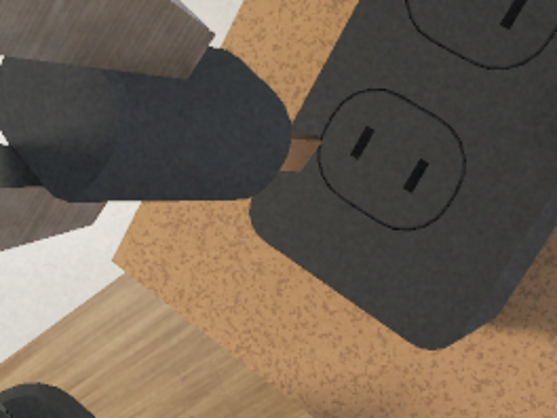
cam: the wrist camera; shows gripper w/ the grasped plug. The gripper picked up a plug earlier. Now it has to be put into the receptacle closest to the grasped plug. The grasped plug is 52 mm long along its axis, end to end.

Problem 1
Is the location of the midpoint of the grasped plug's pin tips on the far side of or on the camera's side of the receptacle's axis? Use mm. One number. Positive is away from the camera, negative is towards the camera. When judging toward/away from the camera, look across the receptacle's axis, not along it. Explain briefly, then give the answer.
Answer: Tip at (283, 128), receptacle at (388, 159)
Gap along the axis ≈ 42.1 mm
Pushed straight in, it lands at (370, 133)
Its miss has a component of 19.1 px away from the camera
Scale that way ≈ 4.89 px/mm
Offset = 19.1 / 4.89 = 3.9 mm
=> 3.9

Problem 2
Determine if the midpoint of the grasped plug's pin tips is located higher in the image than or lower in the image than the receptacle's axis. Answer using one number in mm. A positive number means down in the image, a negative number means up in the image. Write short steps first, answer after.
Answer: Tip at (283, 128), receptacle at (388, 159)
Gap along the axis ≈ 42.1 mm
Pushed straight in, it lands at (370, 133)
Its miss has a component of 24.9 px up in the image
Scale that way ≈ 5.07 px/mm
Offset = 24.9 / 5.07 = 4.9 mm
=> -4.9

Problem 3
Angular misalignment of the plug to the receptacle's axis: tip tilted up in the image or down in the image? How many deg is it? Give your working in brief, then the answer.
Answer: Tip at (283, 128)
50 mm back along its center line: (66, 109)
If it were straight, that would be at (112, 118)
The difference has a component of 8.6 px up in the image
At about 8.26 px/mm, that's 8.6 / 8.26 = 1.0 mm
Its tail end leans asin(1.0 / 50) = 1° that way, so its tip points down in the image
=> down, 1 deg

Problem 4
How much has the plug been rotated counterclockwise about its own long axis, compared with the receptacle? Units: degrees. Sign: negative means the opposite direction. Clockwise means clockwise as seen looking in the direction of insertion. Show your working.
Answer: Across its tip, its midline runs from (273, 143) to (294, 113)
Matched to the receptacle, that would run from (275, 145) to (292, 111)
So it's rolled about 9° clockwise
=> -9

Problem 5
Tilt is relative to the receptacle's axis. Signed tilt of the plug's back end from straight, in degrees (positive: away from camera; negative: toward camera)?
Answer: +8°

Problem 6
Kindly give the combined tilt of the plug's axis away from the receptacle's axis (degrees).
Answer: 8 deg
